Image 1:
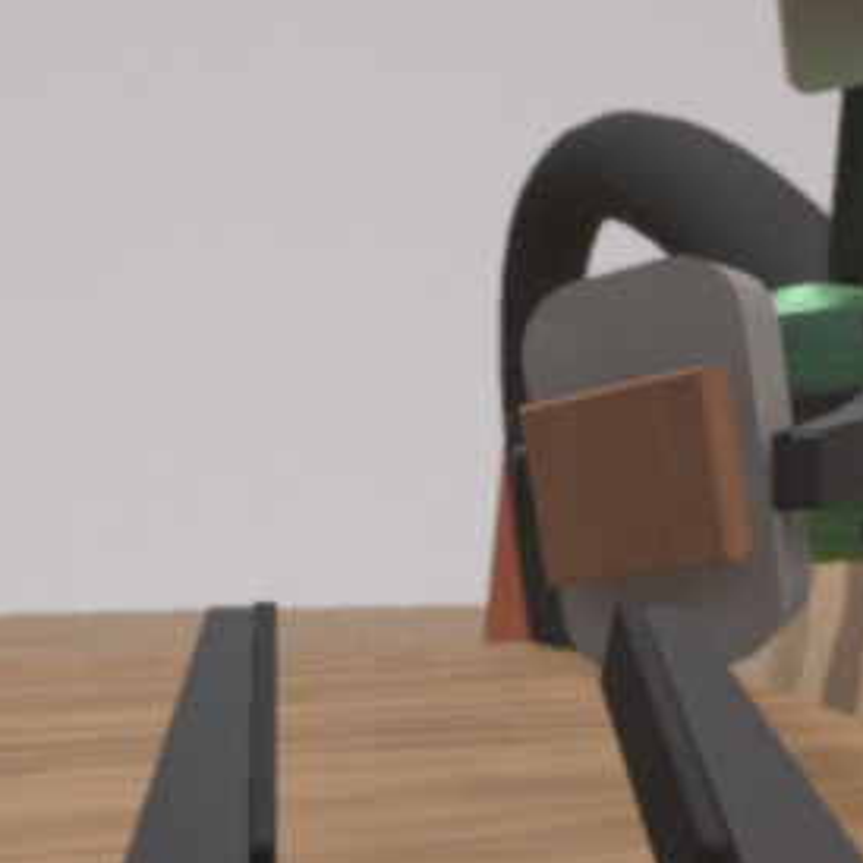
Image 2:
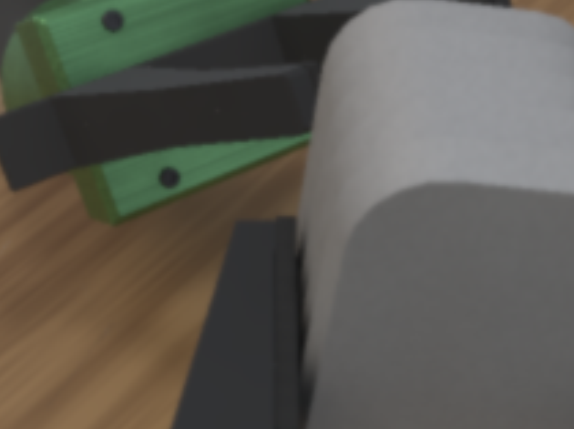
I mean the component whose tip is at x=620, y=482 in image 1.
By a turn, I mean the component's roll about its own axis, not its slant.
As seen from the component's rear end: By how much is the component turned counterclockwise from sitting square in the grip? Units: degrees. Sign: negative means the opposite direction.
-7.3
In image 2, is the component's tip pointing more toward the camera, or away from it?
away
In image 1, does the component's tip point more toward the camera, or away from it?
toward
